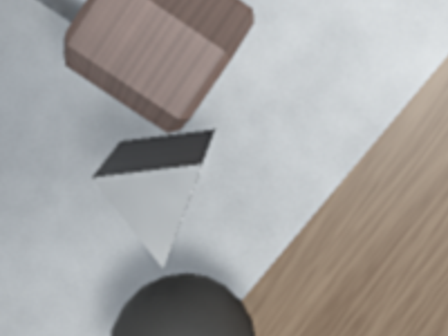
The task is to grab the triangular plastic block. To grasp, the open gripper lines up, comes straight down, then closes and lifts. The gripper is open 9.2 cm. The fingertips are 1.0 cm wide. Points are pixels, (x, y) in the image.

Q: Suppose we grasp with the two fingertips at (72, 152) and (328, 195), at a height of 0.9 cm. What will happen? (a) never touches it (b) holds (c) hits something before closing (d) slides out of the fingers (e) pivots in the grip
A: b
